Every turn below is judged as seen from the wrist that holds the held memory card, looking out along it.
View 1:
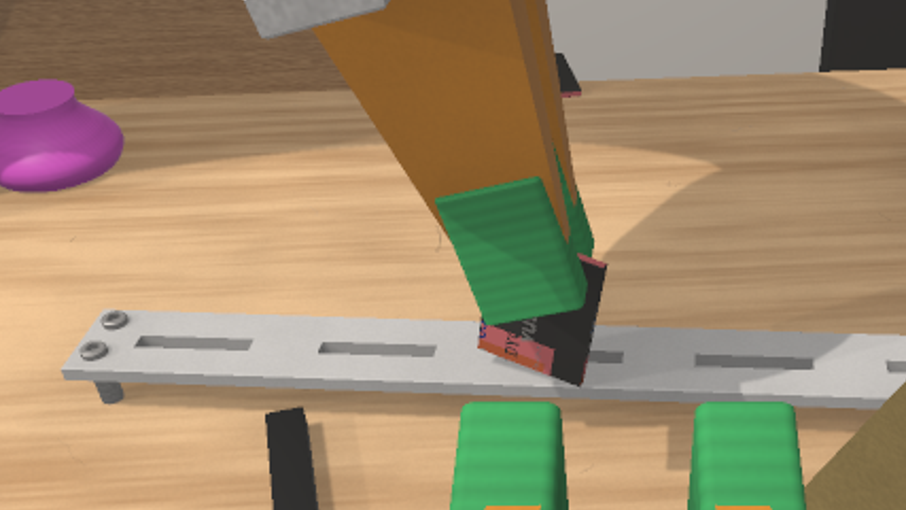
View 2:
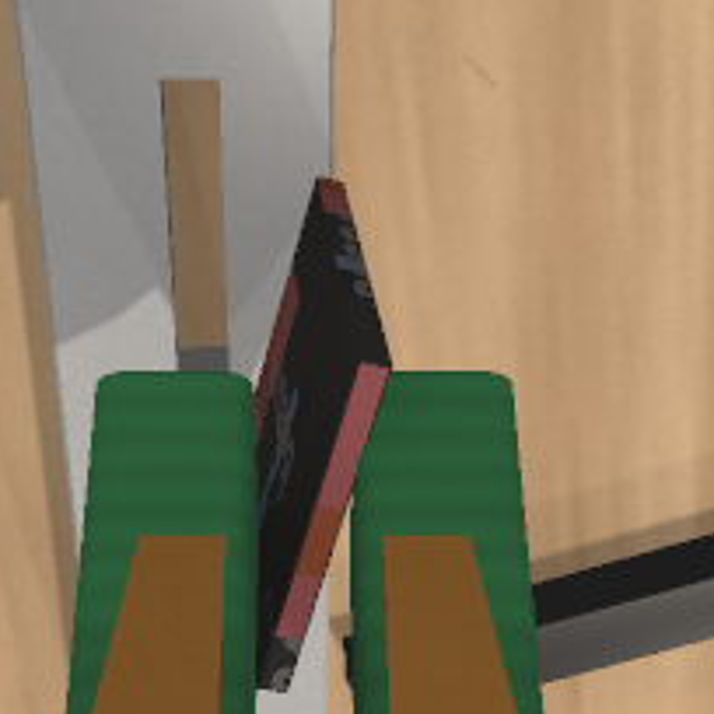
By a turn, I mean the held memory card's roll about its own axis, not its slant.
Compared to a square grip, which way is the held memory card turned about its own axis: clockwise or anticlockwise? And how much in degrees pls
clockwise, 15 deg
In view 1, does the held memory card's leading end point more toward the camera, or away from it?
away
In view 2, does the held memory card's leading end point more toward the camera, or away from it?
away
